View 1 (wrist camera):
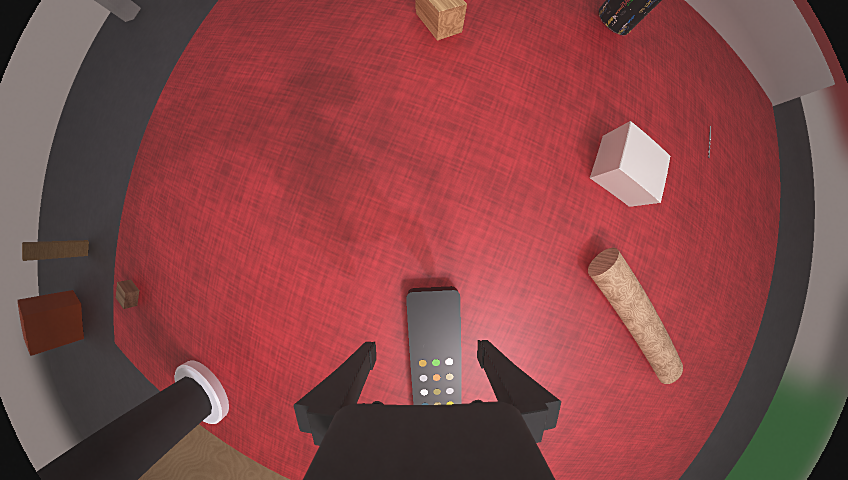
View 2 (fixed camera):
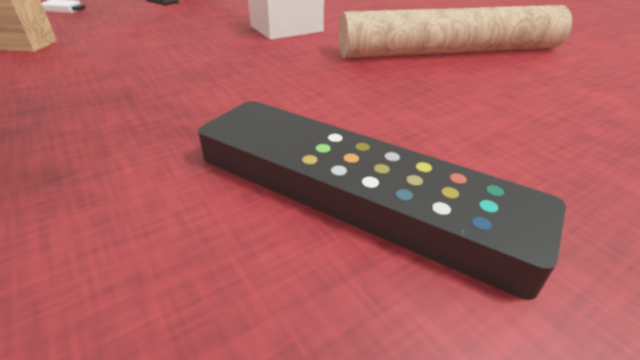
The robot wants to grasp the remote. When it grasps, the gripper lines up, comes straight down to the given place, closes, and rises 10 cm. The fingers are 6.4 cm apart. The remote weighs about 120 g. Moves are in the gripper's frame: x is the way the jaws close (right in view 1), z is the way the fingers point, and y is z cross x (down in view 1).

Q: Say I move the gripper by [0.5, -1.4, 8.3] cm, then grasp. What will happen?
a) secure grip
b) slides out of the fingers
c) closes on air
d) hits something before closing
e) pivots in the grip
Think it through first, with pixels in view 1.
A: Open fingertips: [395, 300] and [466, 299]
Their height above the table: 0.5 cm
Way in: clear.
The fingers overlap it by 1.4 cm from their tips.
Width at the pads: 4.5 cm
Once gripped, the pads press on it head-on.
Weight: about 120 g
Center of mass: [436, 376], 7.6 cm horizontally from the middle of where it's gripped
The pads can hold that.
Answer: a
